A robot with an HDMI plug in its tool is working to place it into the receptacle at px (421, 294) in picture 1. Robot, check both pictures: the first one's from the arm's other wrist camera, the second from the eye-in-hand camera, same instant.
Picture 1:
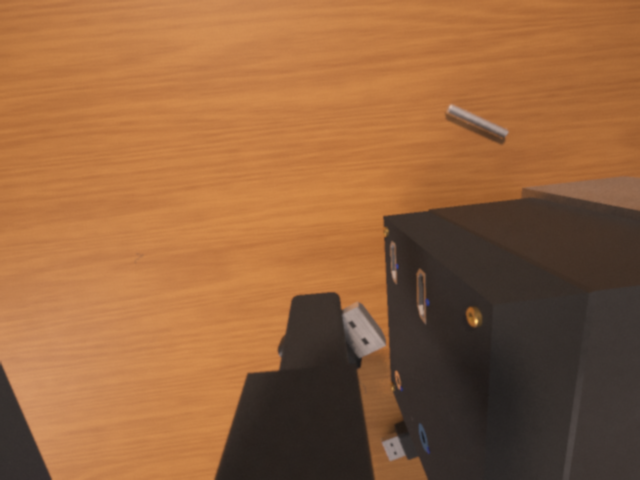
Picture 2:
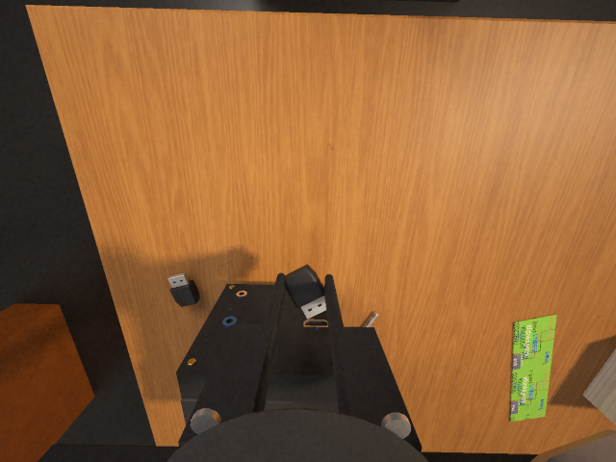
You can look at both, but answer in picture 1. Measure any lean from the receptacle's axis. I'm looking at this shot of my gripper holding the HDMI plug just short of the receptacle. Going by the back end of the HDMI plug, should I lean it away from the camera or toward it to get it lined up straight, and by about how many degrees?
Toward the camera, 27°
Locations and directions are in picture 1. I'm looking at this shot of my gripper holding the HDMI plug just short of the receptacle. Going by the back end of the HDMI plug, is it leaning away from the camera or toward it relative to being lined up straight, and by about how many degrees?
Away from the camera, 27°
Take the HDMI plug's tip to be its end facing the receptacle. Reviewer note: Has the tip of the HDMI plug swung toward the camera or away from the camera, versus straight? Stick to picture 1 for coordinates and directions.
The tip has swung 27° toward the camera.
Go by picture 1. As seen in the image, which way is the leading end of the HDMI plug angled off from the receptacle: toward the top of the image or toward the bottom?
top
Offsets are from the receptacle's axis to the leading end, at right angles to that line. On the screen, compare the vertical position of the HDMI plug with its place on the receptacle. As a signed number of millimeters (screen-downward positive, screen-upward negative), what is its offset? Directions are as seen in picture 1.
+5.7 mm
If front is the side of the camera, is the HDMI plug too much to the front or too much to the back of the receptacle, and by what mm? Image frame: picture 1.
Too much to the front, 10.4 mm.
